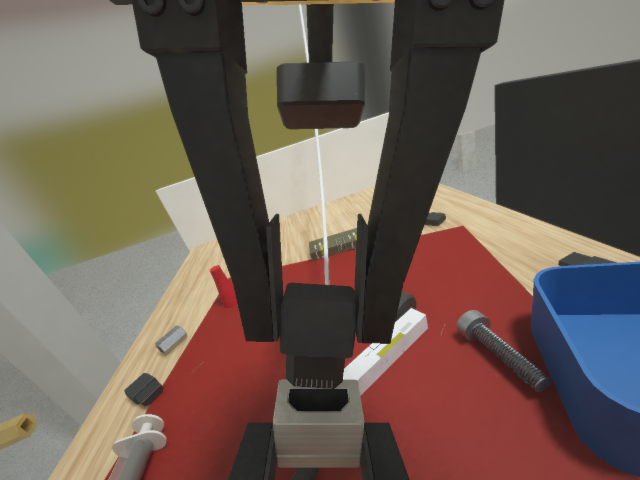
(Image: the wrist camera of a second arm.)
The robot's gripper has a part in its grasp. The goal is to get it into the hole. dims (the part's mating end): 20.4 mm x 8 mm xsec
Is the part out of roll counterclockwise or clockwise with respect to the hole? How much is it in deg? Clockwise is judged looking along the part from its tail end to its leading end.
2° clockwise
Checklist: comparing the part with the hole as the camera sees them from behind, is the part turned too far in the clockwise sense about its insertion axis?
Yes
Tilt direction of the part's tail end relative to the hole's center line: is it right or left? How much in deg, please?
3° right
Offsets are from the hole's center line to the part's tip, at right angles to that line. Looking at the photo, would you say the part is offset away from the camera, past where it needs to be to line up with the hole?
Yes
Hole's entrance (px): [318, 399]
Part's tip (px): [314, 378]
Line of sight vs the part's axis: 43°
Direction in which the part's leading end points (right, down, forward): [-0.05, 0.93, 0.36]
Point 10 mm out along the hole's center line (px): [318, 378]
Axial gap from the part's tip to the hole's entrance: 4.4 mm
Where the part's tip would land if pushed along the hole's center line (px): [314, 387]
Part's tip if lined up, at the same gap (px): [318, 390]
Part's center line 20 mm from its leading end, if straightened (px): [314, 334]
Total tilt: 4°
